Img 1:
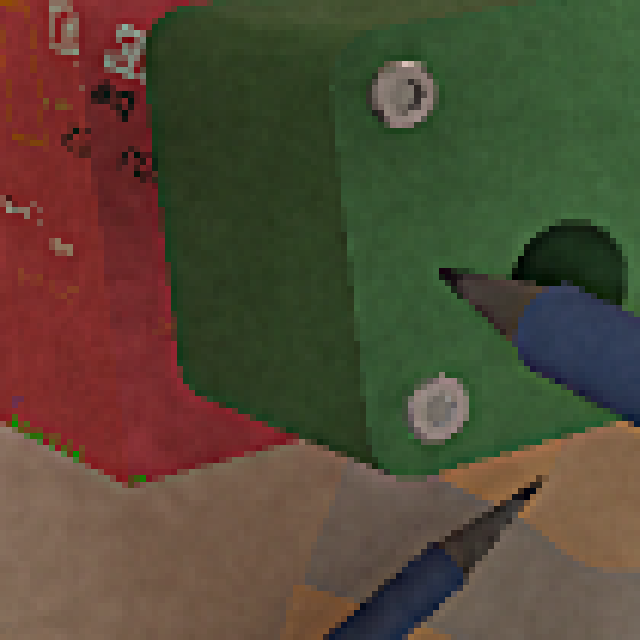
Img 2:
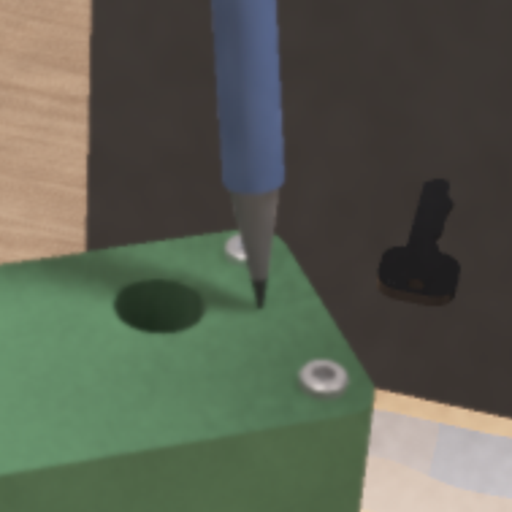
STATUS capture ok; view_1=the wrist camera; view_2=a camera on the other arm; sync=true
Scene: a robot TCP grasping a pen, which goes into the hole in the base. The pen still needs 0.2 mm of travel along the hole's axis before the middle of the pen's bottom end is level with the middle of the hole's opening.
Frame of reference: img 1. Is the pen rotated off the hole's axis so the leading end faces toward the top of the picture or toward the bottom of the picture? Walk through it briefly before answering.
Leading end at [442, 271]
20 mm back along its center line: [582, 342]
If it were straight, that would be at [564, 304]
The difference has a component of 32.4 px toward the bottom of the picture
At about 13.67 px/mm, that's 32.4 / 13.67 = 2.4 mm
Its back end leans asin(2.4 / 20) = 7° that way, so its leading end points toward the top of the picture
Answer: Up

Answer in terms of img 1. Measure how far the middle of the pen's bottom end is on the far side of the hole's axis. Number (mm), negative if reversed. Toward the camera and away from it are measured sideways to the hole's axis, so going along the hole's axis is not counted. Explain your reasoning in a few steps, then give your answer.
Img 1: leading end at [442, 271], hole at [570, 285]
Img 2: leading end at [260, 307], hole at [159, 304]
Let g be the gap along the axis, d the offset away from img 1's camera, and s the offset downward in img 1
s ≈ 1.5 mm
In img 1 it looks -10.1 mm out along the axis: 0.5 g + 0.86 d - 0.01 s = -10.1
In img 2 it looks 0.2 mm out along the axis: 0.8 g + 0.07 d + 0.59 s = 0.2
Solving: g = 0.2 mm, d = -11.8 mm
Answer: -11.8

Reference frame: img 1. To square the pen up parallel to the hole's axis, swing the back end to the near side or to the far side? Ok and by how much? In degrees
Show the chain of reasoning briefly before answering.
If it were straight, the pen would be seen about 28° from end-on
It's seen about 36° from end-on
Its back end leans 36 - 28 = 8° to the far side, so its leading end points to the near side
Answer: 8° to the near side
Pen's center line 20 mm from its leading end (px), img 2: [252, 152]
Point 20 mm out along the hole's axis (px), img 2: [166, 160]
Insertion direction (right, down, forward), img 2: [-0.03, 0.86, 0.51]
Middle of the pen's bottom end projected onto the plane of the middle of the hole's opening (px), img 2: [260, 308]
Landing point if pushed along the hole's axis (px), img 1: [440, 271]
